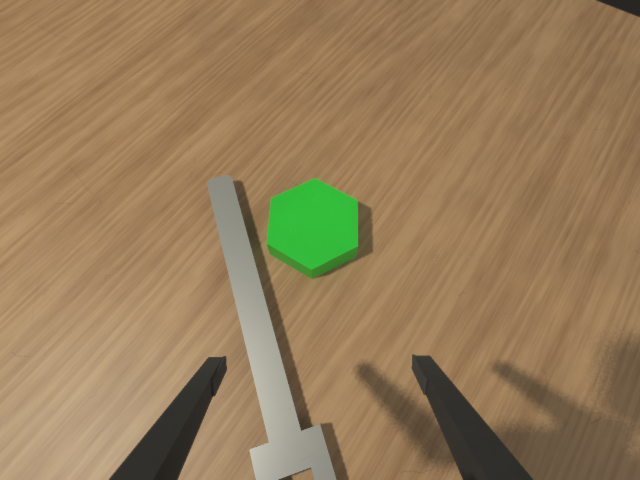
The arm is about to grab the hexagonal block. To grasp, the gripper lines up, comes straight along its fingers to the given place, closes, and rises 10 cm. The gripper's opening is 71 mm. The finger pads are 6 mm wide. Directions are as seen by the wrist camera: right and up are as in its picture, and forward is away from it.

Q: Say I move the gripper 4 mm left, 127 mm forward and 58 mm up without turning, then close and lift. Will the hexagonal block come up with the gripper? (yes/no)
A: yes

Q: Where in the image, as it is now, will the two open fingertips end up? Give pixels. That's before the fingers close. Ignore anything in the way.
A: (263, 225) and (363, 224)

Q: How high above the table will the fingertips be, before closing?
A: 7 mm
